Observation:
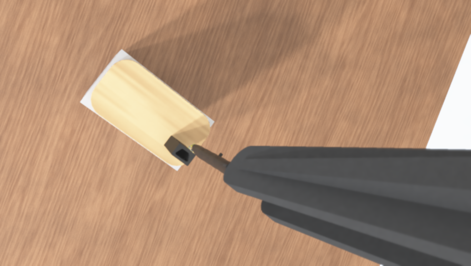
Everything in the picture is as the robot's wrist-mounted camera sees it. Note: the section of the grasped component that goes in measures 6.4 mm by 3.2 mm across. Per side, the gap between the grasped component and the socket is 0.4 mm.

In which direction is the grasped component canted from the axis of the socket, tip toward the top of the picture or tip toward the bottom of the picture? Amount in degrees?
1.2° down
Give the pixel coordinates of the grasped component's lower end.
[195, 149]
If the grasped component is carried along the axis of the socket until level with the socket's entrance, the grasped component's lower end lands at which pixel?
[190, 144]
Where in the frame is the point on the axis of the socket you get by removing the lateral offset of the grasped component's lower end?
[188, 159]
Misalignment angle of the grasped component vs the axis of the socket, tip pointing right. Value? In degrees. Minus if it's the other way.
-3.0
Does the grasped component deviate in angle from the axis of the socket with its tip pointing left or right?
Left
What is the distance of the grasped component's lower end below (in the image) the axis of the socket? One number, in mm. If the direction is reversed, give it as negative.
-4.4
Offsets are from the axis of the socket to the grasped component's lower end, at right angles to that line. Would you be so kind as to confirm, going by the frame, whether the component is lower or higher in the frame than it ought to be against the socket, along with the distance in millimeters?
Higher, 4.4 mm
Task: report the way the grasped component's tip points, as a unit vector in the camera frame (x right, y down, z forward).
[-0.34, -0.11, 0.93]
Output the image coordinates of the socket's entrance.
[183, 154]
